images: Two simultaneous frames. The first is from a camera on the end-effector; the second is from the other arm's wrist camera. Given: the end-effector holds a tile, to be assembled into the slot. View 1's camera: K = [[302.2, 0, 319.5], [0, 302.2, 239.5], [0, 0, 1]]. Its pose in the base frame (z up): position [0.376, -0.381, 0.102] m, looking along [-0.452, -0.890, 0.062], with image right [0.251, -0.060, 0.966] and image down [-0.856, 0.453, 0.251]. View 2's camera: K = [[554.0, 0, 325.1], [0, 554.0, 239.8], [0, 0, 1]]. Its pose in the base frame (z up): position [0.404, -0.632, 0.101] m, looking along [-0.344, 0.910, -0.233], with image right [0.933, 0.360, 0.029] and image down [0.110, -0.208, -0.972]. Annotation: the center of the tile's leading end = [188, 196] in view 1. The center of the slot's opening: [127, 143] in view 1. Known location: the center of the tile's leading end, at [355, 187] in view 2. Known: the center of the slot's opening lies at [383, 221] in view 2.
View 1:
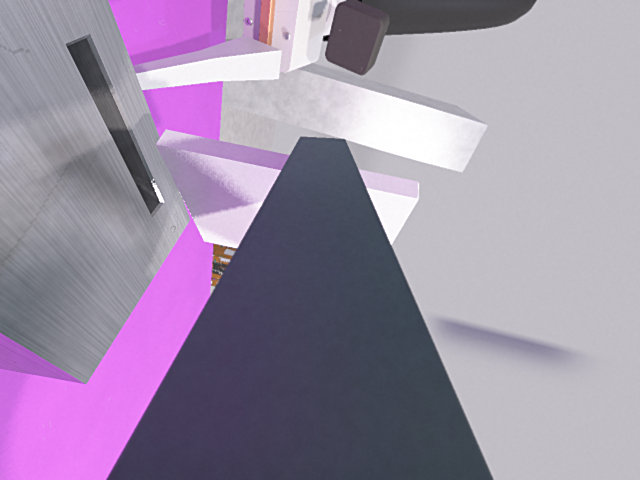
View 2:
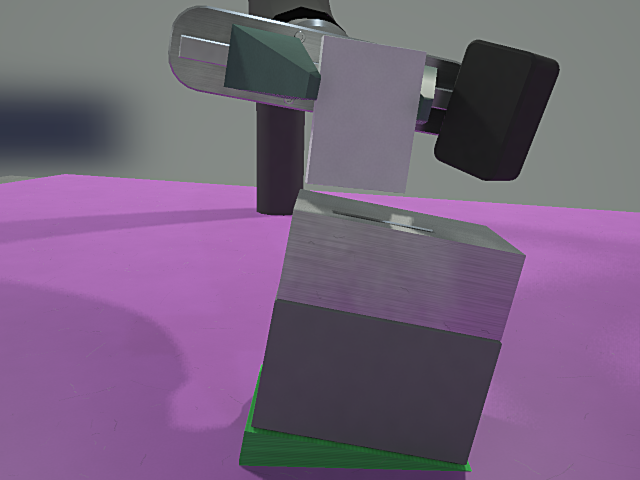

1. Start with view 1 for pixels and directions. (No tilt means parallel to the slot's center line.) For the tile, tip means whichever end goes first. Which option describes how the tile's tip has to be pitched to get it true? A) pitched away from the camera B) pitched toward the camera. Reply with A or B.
A
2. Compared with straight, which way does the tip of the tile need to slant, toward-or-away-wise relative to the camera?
Away from the camera
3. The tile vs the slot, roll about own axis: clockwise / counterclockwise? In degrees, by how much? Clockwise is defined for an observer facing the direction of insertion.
12° counterclockwise
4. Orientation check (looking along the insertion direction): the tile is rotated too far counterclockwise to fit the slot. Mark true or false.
True
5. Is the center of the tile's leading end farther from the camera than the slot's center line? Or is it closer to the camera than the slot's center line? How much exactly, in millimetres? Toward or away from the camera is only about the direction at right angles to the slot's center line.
7.5 mm farther
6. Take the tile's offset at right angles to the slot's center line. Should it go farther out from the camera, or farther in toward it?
Farther in toward the camera, 7.5 mm.
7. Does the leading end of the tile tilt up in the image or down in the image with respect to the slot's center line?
Up
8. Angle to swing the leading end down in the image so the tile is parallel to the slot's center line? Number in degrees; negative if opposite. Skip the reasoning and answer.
4
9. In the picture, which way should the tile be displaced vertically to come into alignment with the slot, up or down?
Up
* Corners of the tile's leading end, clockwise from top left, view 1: [164, 129], [209, 229], [203, 241], [154, 144]
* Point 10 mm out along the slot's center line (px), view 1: [173, 148]
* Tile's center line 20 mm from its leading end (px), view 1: [271, 213]
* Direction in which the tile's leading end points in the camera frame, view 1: [-0.98, -0.21, 0.02]
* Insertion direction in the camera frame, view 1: [-0.99, -0.14, 0.06]
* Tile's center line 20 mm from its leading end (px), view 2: [363, 130]
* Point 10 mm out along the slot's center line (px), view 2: [389, 194]
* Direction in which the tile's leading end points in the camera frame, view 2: [-0.12, 0.97, 0.21]
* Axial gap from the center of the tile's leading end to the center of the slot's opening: 9.8 mm
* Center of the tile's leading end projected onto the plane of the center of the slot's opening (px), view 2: [349, 214]
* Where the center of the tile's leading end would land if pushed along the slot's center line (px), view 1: [148, 190]
